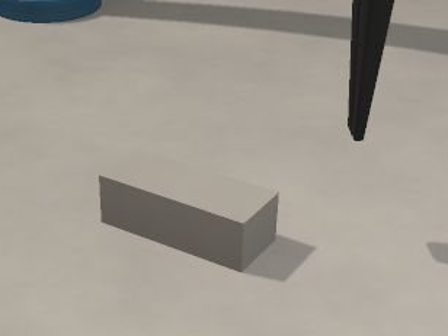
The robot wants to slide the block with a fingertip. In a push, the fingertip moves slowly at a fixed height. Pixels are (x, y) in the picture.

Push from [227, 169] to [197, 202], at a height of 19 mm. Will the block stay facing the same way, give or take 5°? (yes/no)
no
